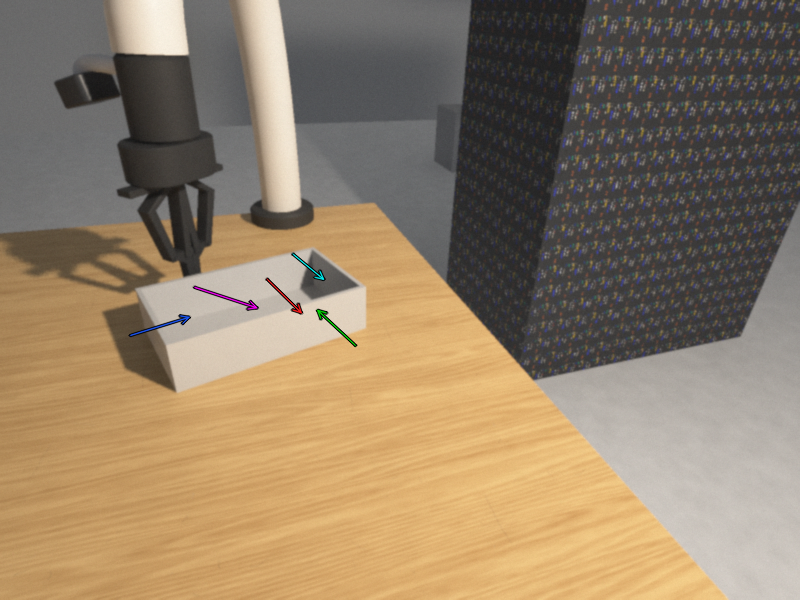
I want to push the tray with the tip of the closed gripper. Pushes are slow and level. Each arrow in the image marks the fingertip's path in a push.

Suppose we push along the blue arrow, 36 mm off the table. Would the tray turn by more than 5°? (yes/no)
no
